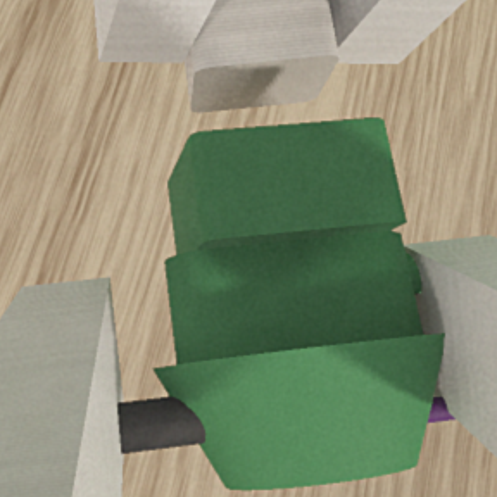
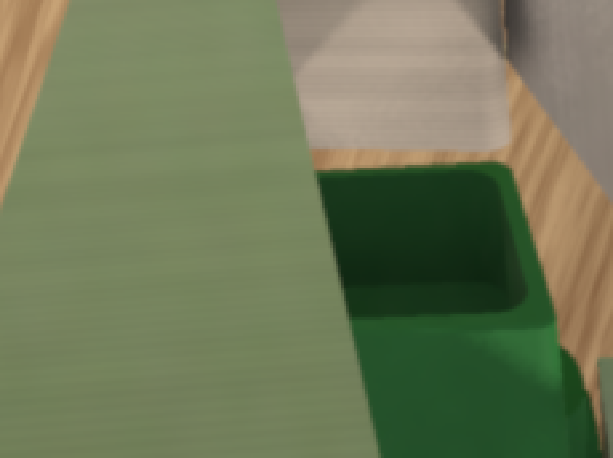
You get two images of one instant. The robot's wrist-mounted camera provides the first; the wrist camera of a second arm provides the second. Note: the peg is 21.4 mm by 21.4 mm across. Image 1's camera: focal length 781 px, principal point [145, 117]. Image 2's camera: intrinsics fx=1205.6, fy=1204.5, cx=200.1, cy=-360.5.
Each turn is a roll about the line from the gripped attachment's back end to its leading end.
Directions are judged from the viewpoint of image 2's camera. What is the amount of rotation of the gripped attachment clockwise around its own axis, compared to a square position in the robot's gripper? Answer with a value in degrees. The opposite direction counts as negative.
-7
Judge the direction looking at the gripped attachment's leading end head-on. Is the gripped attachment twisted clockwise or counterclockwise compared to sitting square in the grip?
counterclockwise
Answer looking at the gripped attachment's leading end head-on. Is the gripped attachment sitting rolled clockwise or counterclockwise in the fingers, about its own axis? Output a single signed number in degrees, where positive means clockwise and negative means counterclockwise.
-7
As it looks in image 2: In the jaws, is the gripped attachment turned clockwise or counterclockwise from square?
counterclockwise
